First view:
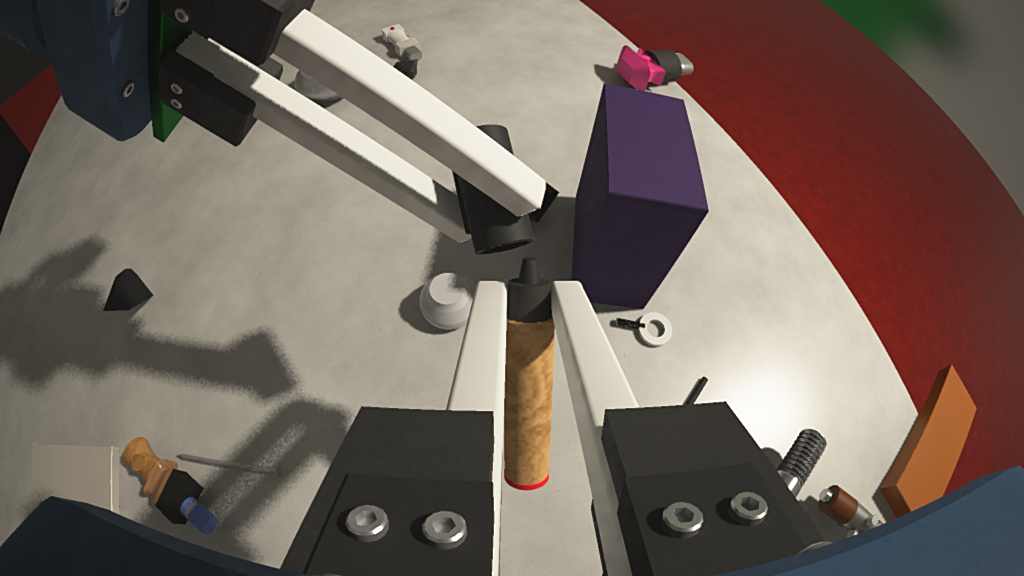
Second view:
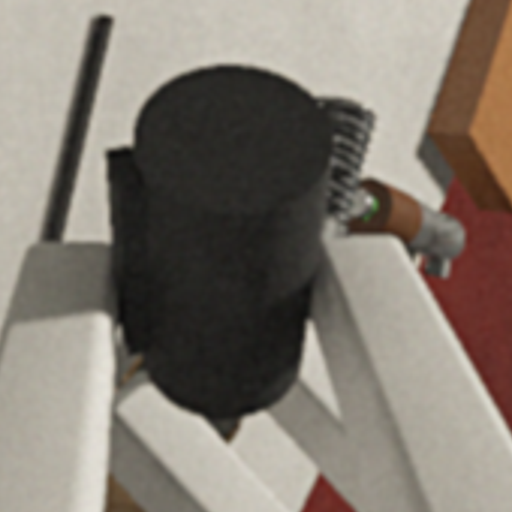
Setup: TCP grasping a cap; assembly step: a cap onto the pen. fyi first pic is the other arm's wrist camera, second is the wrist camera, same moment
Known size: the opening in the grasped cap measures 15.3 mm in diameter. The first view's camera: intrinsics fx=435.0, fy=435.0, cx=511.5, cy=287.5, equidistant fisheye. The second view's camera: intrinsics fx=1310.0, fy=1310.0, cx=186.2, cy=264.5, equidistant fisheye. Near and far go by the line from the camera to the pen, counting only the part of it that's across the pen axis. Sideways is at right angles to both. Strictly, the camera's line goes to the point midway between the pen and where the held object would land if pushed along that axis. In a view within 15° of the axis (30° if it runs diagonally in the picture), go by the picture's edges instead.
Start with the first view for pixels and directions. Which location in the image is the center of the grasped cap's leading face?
(505, 247)
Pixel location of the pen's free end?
(529, 258)
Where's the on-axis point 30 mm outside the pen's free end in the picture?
(530, 159)
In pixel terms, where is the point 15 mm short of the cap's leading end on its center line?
(494, 200)
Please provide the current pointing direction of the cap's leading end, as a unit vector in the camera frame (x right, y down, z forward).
[0.23, 0.97, -0.03]
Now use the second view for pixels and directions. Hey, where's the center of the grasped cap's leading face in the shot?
(222, 350)
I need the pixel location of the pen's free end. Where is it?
(240, 325)
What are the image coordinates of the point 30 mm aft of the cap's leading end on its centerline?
(231, 179)
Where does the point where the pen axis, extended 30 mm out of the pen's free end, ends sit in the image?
(353, 172)
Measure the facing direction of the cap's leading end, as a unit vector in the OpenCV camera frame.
[-0.01, 0.59, 0.81]
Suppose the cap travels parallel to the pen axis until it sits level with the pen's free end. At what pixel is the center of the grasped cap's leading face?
(210, 366)
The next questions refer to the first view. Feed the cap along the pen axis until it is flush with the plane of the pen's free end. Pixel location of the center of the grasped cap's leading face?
(505, 259)
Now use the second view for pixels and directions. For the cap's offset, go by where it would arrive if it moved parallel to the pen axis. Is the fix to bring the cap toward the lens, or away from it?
Away from the lens, 7.6 mm.
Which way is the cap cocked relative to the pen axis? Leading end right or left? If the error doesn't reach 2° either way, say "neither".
Right
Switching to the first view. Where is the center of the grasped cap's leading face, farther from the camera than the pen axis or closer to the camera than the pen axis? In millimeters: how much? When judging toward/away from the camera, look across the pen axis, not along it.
Closer, 1.5 mm
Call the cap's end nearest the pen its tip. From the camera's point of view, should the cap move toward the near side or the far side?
Toward the far side.
